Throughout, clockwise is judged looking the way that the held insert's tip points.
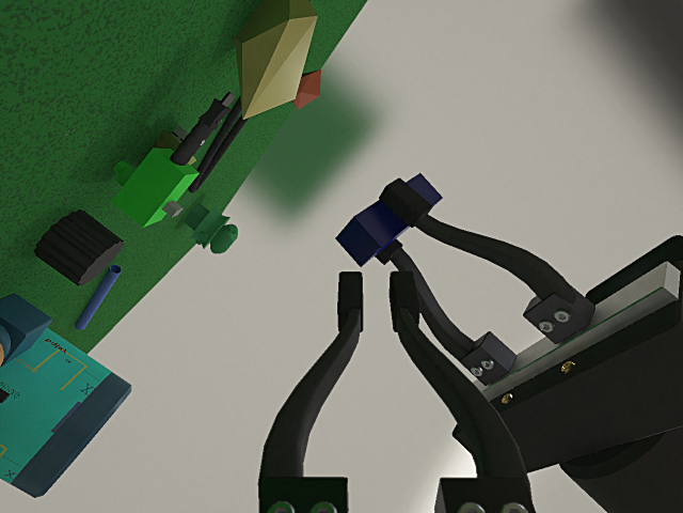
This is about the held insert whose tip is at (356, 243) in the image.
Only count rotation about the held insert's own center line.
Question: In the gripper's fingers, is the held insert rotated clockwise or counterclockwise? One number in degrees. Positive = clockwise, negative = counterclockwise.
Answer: -8
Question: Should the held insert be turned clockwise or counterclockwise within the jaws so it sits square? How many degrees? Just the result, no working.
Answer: Clockwise, 8°
